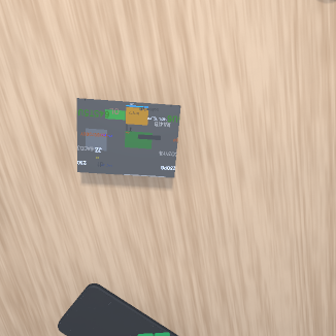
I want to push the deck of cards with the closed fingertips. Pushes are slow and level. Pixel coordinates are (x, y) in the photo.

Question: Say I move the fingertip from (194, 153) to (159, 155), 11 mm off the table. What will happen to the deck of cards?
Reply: It slides, and turns clockwise by about 5° (seen from above).

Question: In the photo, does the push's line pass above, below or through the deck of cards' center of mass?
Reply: Below it

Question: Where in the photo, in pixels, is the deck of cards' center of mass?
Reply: (128, 139)

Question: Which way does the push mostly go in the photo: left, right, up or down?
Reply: left
